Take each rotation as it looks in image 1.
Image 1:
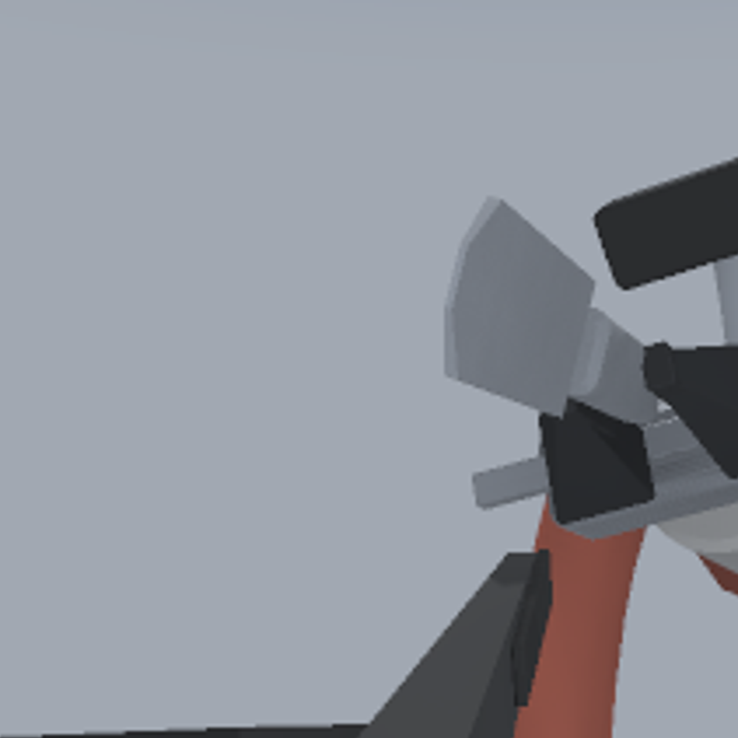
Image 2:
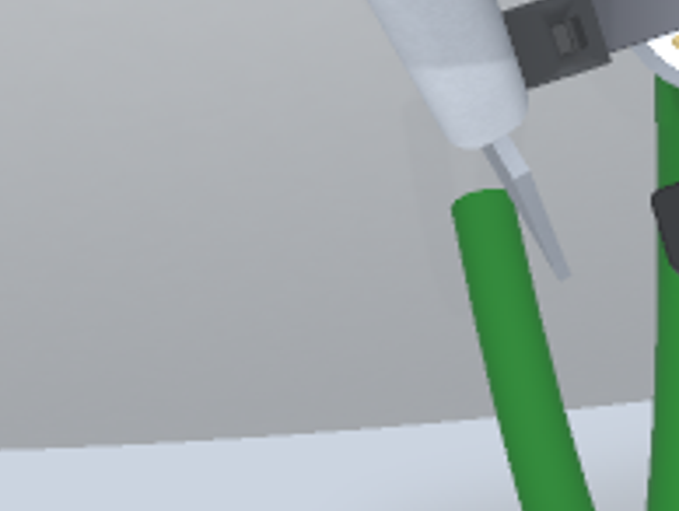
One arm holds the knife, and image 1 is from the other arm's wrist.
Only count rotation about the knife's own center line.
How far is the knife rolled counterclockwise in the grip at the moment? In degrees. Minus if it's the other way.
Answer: -28
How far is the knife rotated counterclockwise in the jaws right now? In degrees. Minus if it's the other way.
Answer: -28
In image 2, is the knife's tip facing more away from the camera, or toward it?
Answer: away
